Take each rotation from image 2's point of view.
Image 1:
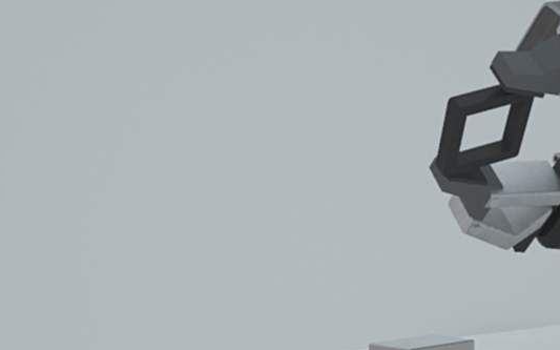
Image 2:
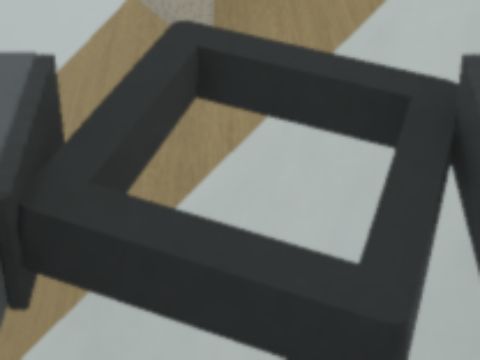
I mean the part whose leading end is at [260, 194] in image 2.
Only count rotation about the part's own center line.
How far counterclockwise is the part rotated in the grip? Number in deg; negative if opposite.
-19.4
